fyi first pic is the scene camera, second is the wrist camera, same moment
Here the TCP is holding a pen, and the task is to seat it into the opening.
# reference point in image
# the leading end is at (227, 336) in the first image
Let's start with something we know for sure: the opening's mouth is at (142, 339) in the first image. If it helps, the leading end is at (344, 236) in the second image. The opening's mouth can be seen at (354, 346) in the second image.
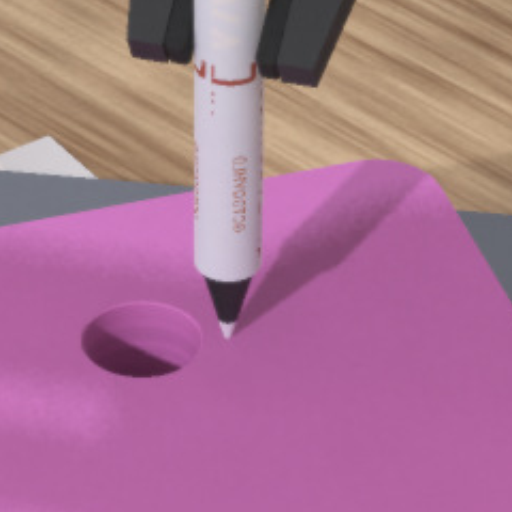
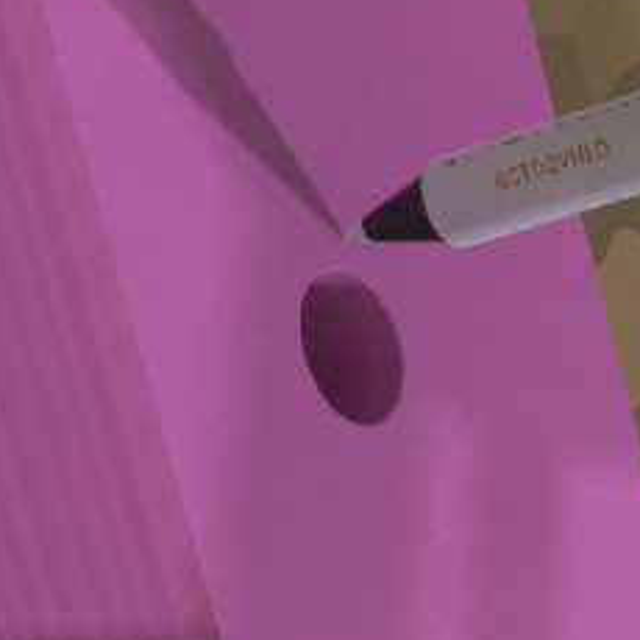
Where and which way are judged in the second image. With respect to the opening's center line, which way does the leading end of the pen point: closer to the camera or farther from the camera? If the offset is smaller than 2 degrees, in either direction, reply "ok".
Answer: ok
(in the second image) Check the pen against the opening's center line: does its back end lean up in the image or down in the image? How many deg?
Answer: 0 degrees
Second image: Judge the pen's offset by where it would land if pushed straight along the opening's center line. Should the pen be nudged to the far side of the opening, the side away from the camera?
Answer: No
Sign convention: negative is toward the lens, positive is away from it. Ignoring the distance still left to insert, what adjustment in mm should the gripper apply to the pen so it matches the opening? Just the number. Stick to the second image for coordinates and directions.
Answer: -3.3
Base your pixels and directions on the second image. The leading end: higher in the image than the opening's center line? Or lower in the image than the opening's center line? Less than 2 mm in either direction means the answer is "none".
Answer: higher
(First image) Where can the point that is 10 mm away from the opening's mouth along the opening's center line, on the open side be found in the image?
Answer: (141, 265)
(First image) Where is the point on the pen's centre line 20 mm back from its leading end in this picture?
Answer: (228, 187)
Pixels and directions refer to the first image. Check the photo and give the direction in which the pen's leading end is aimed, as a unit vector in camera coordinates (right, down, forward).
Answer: [-0.05, 0.75, 0.66]
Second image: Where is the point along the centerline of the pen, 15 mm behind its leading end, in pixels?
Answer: (498, 187)
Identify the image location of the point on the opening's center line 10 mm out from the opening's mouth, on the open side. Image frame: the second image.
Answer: (457, 317)
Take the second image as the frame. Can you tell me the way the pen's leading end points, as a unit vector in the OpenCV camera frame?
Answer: [-0.89, 0.20, 0.41]
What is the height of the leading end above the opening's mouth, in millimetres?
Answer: 0.1
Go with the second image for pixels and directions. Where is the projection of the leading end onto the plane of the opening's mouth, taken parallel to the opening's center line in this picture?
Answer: (343, 237)
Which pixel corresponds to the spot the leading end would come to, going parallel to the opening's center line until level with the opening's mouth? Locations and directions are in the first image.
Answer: (227, 337)
